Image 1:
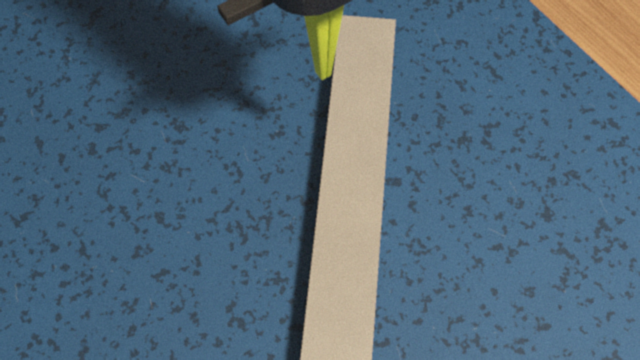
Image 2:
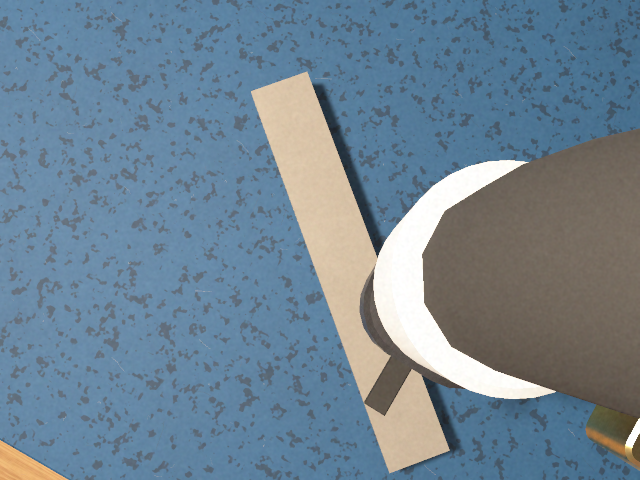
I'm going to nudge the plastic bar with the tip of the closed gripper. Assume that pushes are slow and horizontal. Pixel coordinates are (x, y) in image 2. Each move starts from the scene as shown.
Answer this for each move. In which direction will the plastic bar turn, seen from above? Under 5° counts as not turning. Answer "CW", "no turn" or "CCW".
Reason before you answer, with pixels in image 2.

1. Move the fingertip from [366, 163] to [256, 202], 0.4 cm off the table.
Center of mass: [346, 266]
Looking along the push, its line passes 6.5 cm right of the center of mass.
Pushing on the right turns it counterclockwise.
Answer: CCW

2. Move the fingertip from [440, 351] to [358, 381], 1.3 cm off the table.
Center of mass: [346, 266]
Looking along the push, its line passes 7.6 cm left of the center of mass.
Pushing on the left turns it clockwise.
Answer: CW

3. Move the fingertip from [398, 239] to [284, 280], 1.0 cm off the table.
Center of mass: [346, 266]
Looking along the push, its line passes 0.5 cm right of the center of mass.
Pushing on the right turns it counterclockwise.
Answer: CCW

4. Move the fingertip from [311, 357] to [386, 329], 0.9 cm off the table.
Center of mass: [346, 266]
Looking along the push, its line passes 5.1 cm right of the center of mass.
Pushing on the right turns it counterclockwise.
Answer: CCW

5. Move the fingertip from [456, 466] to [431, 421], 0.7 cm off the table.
Center of mass: [346, 266]
The line of the push goes through the center of mass.
That leaves almost no lever to turn it.
Answer: no turn

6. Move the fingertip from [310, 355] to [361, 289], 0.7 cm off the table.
Center of mass: [346, 266]
Looking along the push, its line passes 1.8 cm right of the center of mass.
Pushing on the right turns it counterclockwise.
Answer: CCW

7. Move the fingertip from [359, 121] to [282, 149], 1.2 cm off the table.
Center of mass: [346, 266]
Looking along the push, its line passes 9.4 cm right of the center of mass.
Pushing on the right turns it counterclockwise.
Answer: CCW
